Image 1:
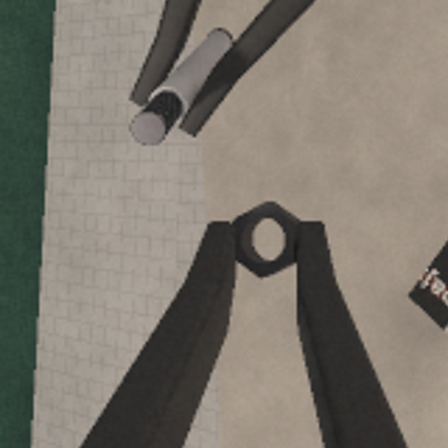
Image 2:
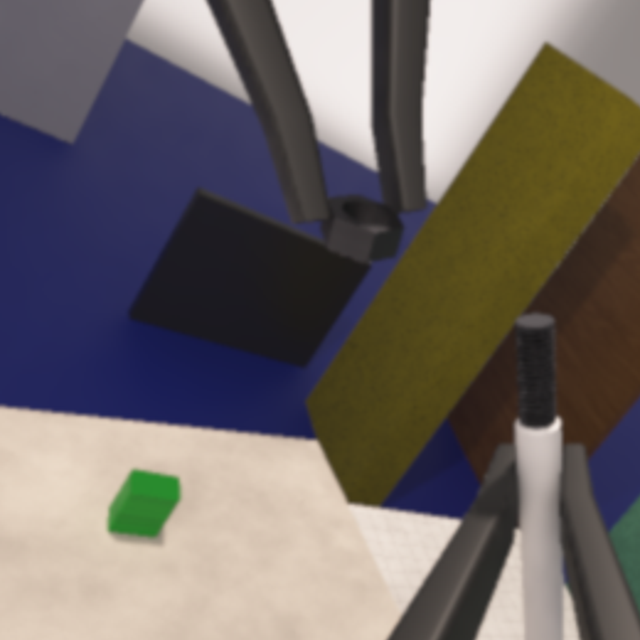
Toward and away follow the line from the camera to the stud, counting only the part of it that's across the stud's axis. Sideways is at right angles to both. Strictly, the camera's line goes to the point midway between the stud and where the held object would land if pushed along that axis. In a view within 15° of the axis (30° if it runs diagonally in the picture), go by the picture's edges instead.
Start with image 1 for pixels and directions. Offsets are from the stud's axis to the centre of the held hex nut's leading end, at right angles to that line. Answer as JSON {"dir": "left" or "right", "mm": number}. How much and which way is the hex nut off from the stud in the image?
{"dir": "right", "mm": 32.8}
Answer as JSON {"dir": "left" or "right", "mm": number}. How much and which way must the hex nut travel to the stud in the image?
{"dir": "left", "mm": 32.8}
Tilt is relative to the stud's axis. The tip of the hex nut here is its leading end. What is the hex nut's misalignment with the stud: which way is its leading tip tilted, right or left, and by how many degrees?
Right, 21 degrees
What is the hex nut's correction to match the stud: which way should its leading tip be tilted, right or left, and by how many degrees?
Left, 21 degrees
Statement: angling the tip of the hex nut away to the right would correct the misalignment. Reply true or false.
false
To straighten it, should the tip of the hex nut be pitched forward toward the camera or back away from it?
The tip should be pitched forward toward the camera.
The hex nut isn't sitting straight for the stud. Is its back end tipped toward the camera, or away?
Toward
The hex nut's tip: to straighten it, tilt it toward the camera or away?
Toward, by 13°.
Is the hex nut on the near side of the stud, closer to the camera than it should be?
No
